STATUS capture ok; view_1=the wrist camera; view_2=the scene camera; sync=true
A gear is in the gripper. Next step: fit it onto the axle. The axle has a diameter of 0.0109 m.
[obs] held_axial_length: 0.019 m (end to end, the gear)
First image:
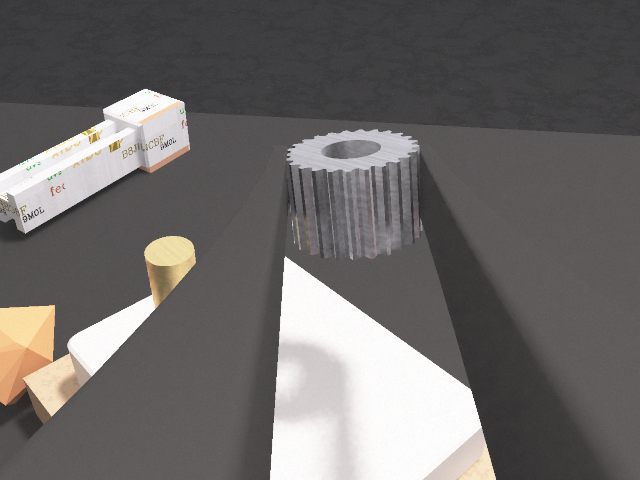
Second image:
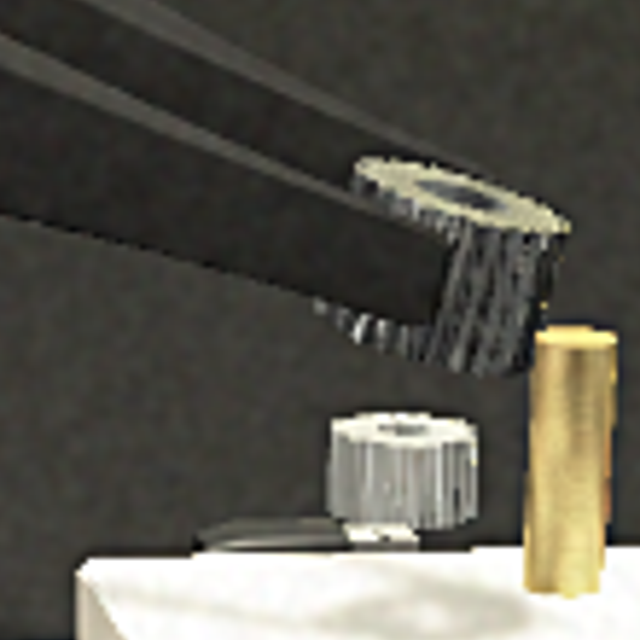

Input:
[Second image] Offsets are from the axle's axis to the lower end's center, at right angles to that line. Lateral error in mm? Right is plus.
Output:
-20.1 mm

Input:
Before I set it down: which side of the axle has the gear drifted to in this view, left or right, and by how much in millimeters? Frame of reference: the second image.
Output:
Left, 20.1 millimeters

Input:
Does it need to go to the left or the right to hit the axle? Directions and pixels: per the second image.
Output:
right

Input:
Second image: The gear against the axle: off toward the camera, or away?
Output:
toward the camera

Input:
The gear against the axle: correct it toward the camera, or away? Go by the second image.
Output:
away

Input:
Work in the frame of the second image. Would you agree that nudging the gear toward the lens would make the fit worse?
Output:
Yes

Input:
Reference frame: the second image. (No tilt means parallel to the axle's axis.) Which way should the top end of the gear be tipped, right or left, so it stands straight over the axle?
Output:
It should be tipped left.
